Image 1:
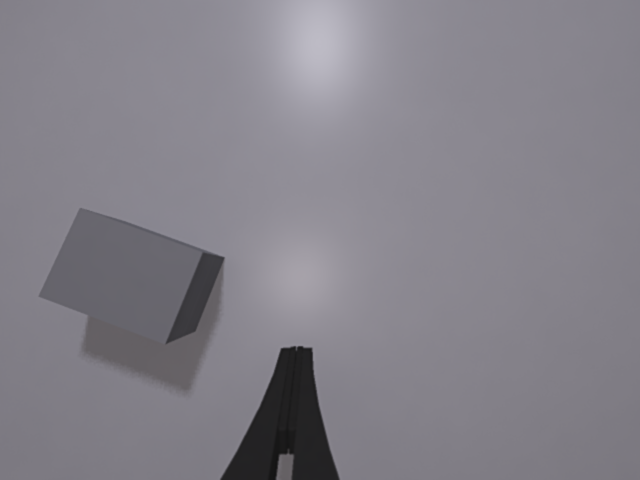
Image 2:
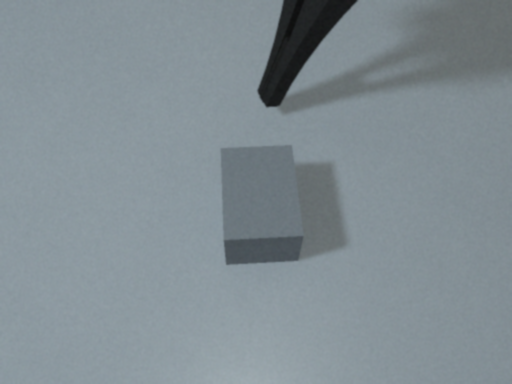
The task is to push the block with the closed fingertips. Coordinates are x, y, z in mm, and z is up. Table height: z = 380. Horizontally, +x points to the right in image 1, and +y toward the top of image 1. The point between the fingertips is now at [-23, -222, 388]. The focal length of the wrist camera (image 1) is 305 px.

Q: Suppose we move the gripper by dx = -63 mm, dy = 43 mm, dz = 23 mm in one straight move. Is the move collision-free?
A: No.

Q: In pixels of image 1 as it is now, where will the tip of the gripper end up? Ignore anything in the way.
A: [79, 224]

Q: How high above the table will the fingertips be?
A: 31 mm
